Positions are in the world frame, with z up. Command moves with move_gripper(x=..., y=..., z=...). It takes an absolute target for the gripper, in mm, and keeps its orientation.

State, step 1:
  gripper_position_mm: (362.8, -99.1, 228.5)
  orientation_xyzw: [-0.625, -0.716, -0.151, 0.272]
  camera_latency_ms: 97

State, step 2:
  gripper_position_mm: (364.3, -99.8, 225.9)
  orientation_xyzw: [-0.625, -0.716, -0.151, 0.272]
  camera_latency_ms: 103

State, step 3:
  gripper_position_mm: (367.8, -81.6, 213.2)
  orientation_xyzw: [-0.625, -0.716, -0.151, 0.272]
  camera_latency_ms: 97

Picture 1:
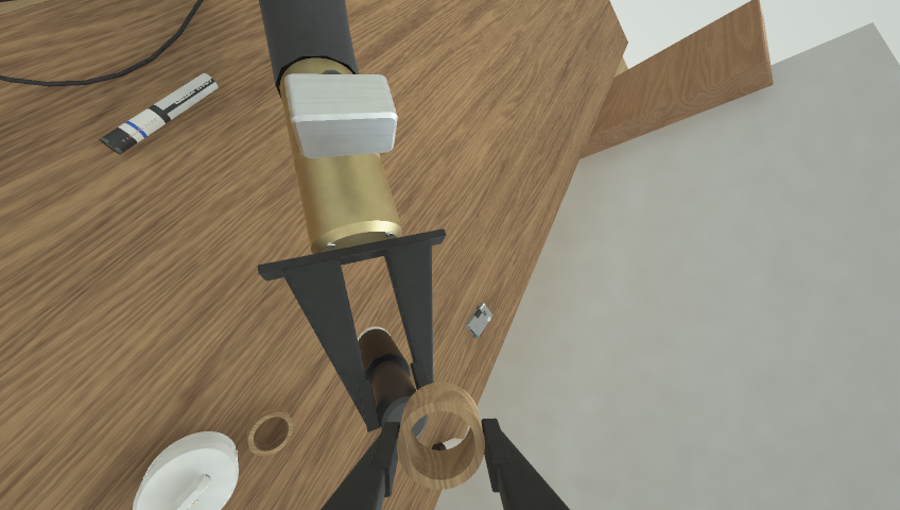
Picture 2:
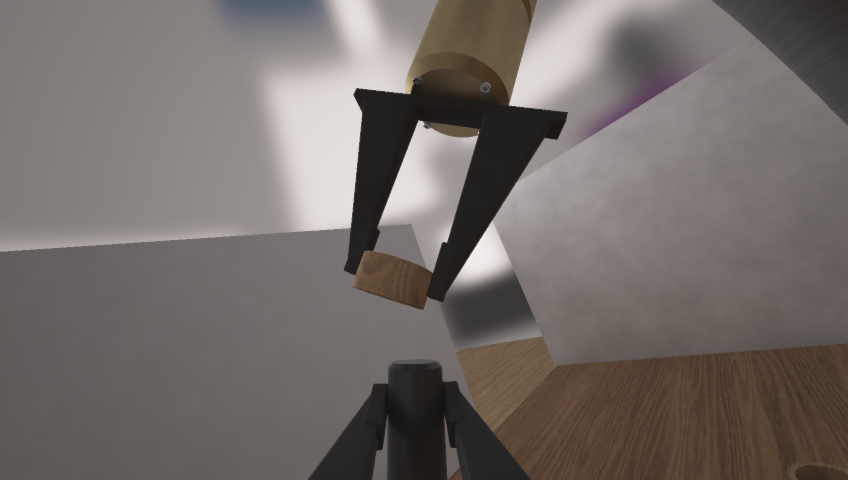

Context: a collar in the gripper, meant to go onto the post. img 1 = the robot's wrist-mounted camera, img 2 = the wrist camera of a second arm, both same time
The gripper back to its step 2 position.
move_gripper(x=364.3, y=-99.8, z=225.9)
